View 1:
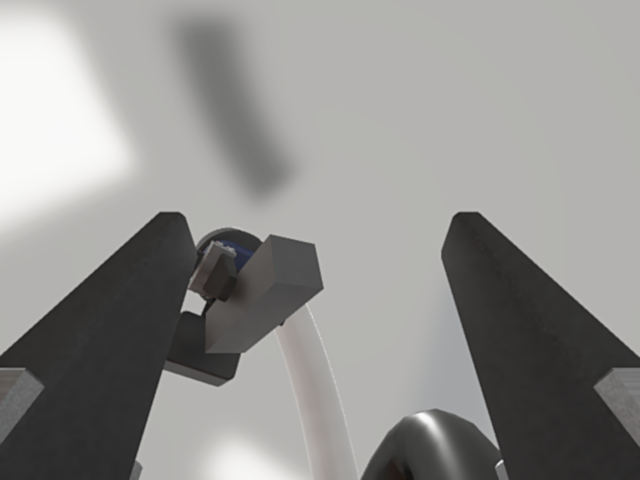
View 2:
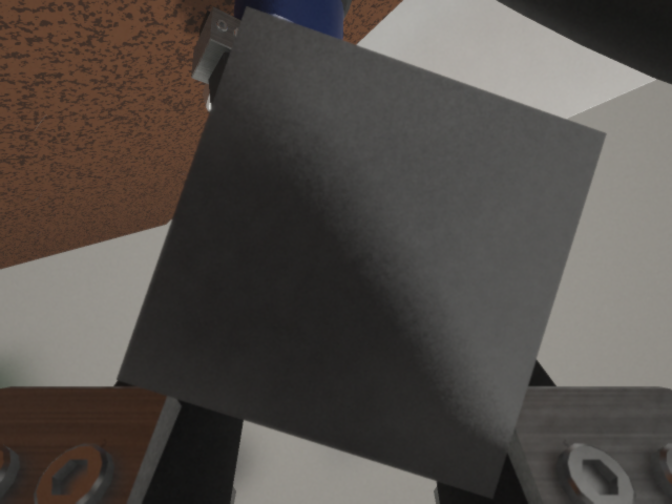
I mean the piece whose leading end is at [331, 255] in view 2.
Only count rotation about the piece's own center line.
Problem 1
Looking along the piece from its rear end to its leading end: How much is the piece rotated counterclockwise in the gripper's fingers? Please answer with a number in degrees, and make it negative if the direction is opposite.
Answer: -18

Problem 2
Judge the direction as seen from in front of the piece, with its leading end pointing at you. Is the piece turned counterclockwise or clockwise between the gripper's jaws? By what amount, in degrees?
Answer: 18° counterclockwise

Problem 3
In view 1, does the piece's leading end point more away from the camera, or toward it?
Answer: Toward

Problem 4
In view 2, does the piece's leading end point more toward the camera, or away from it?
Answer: Away
